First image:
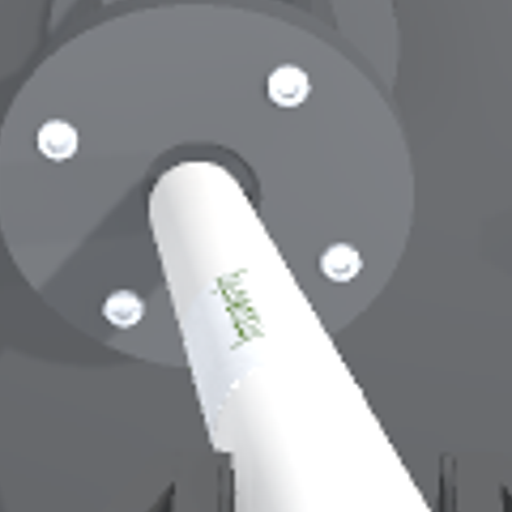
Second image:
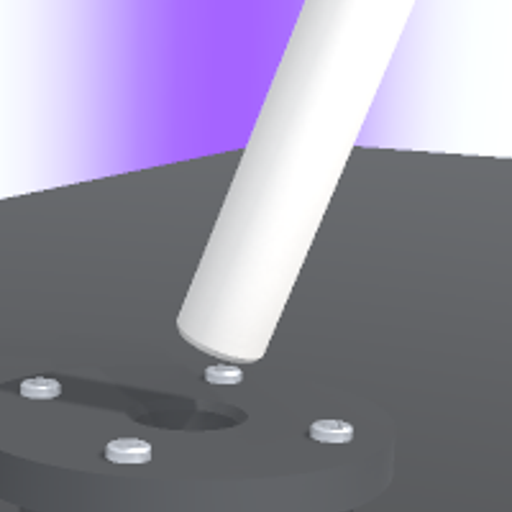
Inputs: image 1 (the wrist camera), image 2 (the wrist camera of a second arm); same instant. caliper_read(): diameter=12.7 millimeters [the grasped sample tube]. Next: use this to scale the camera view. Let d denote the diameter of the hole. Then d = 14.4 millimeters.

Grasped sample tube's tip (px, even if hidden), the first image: (195, 207)
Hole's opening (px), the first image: (201, 194)
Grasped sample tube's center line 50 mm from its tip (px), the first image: (242, 316)
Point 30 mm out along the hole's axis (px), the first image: (183, 317)
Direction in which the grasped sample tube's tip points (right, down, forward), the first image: [-0.13, -0.23, 0.97]
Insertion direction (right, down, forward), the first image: [0.04, -0.51, 0.86]
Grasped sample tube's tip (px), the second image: (217, 343)
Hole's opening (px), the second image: (186, 414)
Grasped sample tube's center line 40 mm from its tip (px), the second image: (332, 66)
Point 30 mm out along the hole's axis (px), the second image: (194, 195)
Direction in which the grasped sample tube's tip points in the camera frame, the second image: [-0.38, 0.86, 0.35]
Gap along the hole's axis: 10.0 mm
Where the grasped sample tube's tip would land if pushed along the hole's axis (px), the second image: (215, 414)
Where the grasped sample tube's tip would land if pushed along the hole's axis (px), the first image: (201, 170)

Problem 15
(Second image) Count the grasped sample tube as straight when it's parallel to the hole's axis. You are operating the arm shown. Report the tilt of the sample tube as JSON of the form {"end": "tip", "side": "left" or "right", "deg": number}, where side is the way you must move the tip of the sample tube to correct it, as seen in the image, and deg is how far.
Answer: {"end": "tip", "side": "right", "deg": 19}

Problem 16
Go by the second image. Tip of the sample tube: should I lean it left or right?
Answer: Right.

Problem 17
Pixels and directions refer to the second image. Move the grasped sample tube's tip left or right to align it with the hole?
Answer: Left

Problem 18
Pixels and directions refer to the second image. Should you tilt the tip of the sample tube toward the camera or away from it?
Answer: toward

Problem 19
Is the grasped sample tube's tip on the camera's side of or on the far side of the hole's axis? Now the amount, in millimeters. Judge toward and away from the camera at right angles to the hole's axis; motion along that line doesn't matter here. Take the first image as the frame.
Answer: Camera's side, 3.9 mm

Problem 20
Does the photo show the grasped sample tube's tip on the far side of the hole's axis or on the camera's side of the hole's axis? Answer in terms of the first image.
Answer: Camera's side

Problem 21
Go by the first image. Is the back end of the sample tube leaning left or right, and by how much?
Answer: Right, 7°

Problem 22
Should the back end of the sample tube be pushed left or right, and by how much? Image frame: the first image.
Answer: Left, 7°
